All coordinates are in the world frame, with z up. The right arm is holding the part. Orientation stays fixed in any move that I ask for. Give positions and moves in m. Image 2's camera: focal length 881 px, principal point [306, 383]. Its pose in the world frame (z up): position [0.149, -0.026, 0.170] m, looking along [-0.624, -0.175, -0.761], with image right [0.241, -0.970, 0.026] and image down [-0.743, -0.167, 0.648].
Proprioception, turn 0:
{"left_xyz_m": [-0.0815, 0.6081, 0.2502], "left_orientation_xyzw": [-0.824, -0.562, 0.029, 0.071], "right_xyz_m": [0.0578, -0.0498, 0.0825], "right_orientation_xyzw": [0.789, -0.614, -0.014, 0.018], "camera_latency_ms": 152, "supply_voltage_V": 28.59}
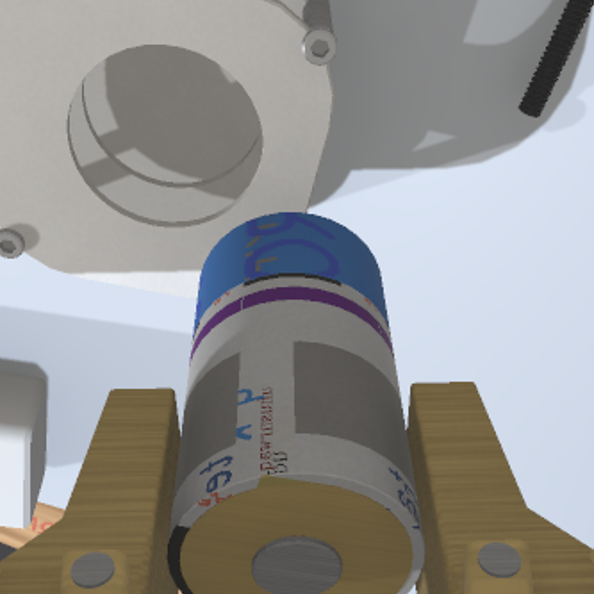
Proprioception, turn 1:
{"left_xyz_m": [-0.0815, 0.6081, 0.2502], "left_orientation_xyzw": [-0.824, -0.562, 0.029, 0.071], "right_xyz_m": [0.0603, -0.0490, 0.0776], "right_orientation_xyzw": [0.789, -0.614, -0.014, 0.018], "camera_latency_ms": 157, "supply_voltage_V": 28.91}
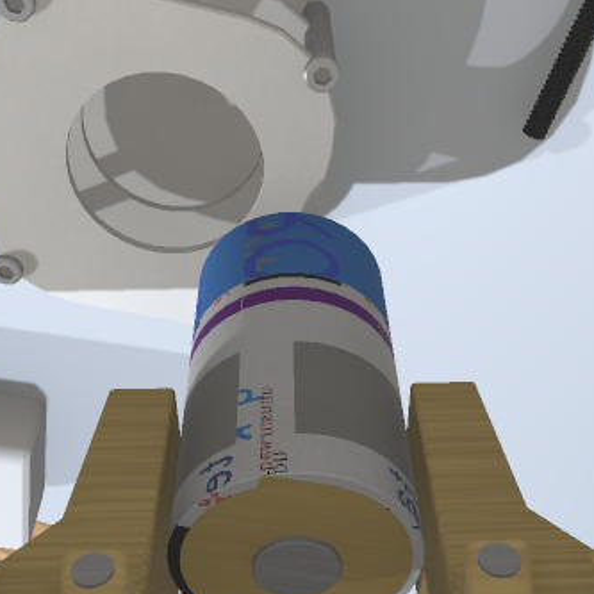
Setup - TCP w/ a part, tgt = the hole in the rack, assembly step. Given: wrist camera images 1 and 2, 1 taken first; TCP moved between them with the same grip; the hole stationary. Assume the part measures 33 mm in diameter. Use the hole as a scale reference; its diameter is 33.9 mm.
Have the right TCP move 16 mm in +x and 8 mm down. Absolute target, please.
[0.0763, -0.0490, 0.0696]

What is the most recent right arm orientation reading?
[0.789, -0.614, -0.014, 0.018]
